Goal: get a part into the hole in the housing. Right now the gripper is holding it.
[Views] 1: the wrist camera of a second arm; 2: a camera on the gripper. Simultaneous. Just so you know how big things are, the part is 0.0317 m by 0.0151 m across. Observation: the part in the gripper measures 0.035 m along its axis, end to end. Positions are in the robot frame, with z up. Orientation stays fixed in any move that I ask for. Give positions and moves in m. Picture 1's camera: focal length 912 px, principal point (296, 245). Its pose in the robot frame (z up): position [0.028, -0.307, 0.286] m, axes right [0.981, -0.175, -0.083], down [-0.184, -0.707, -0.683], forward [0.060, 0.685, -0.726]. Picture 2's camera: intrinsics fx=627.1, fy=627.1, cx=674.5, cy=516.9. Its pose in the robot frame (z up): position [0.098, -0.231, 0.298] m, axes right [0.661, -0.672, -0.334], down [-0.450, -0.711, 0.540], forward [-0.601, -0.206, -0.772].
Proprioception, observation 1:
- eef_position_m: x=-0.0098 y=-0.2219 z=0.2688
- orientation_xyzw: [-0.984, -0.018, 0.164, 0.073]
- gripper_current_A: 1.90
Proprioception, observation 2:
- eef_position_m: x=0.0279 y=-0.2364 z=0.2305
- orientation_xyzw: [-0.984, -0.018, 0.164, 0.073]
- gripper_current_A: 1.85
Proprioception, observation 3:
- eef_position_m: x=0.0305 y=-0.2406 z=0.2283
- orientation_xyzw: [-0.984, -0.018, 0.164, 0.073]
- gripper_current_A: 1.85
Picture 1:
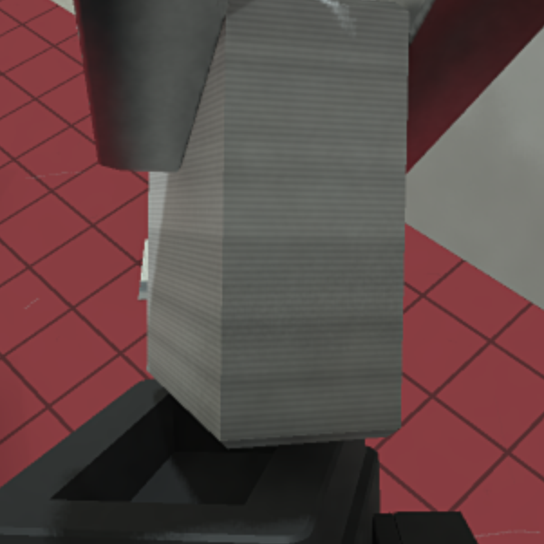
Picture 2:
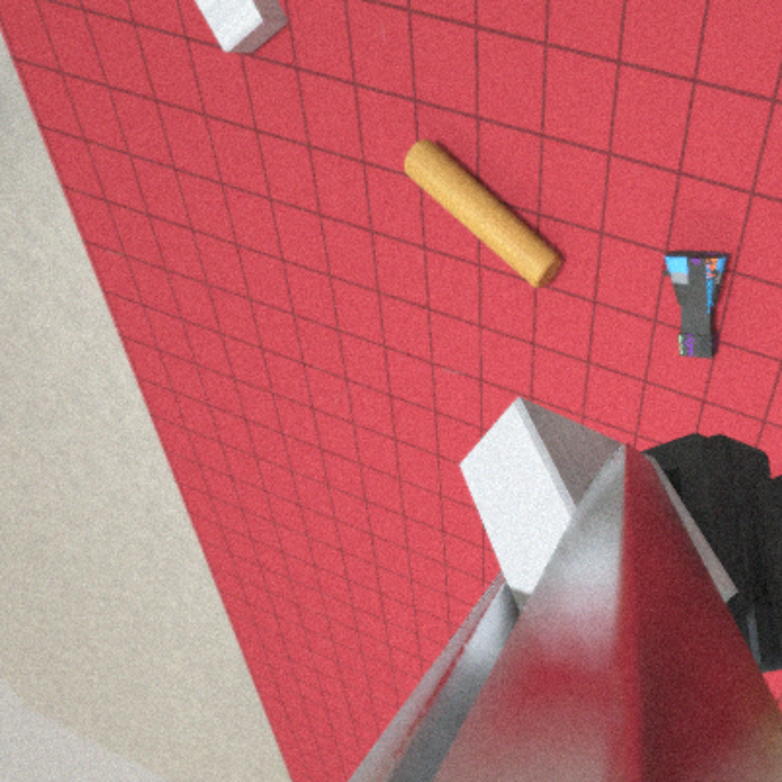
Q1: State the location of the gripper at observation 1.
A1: x=-0.0098 y=-0.2219 z=0.2688
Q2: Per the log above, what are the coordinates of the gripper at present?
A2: x=0.0305 y=-0.2406 z=0.2283
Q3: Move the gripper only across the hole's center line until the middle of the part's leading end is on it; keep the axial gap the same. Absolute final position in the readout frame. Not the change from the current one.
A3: x=0.0252 y=-0.2399 z=0.2287
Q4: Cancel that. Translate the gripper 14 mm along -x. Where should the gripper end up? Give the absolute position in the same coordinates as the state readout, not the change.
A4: x=0.0165 y=-0.2406 z=0.2283
